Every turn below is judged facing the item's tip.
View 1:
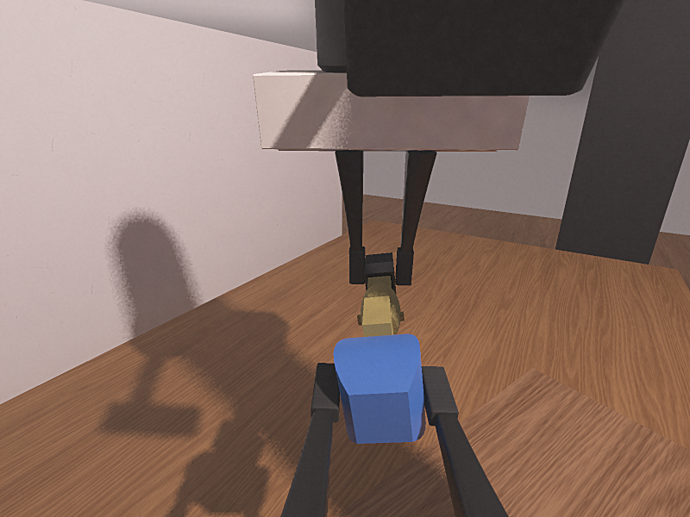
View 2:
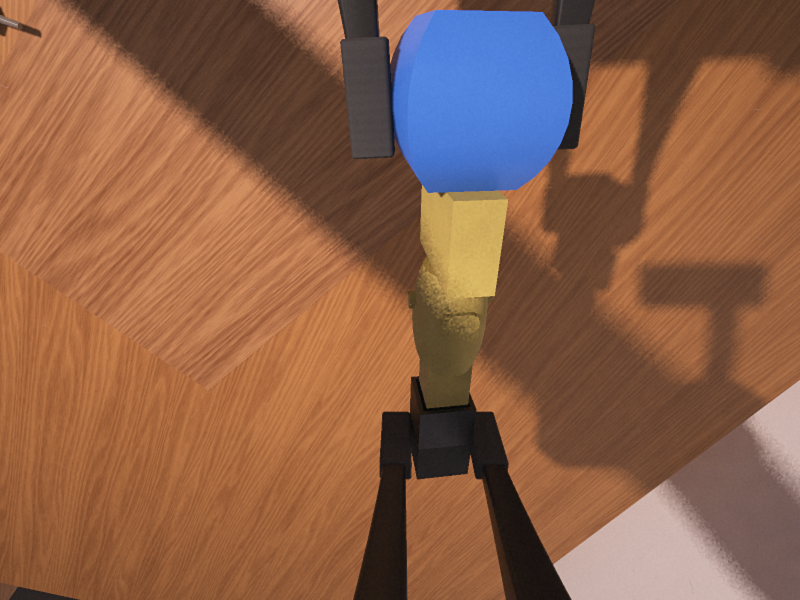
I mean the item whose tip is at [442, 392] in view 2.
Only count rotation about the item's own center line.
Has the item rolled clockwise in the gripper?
Yes
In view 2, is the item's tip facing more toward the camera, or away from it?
Away
